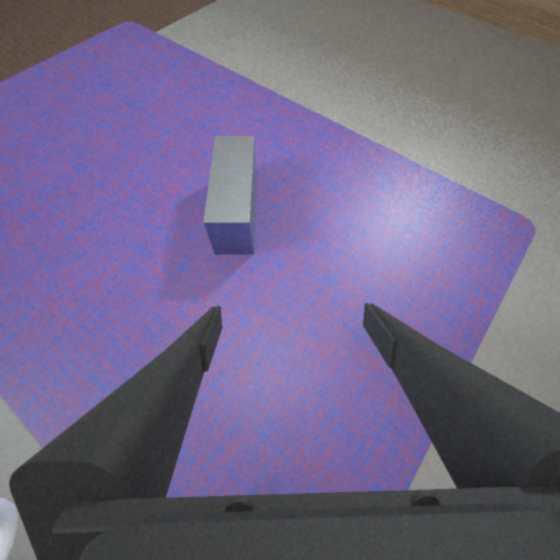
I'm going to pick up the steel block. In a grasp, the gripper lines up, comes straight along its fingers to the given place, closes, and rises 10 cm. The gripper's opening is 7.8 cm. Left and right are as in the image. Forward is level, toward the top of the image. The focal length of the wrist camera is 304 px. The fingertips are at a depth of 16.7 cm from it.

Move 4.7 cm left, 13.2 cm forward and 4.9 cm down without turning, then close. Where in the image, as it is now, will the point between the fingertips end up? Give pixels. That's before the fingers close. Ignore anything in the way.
(234, 194)

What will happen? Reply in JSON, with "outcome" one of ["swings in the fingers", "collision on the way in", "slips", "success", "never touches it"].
{"outcome": "success"}

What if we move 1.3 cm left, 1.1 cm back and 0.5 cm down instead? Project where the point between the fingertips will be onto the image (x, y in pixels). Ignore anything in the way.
(268, 336)

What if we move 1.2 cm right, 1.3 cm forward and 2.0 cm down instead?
(310, 306)

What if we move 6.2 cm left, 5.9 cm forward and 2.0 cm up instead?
(185, 207)

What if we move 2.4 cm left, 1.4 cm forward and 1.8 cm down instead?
(252, 304)

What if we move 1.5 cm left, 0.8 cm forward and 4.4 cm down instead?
(267, 326)

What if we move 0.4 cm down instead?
(292, 318)

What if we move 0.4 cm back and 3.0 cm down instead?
(290, 338)

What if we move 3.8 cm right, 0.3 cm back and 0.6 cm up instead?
(366, 316)
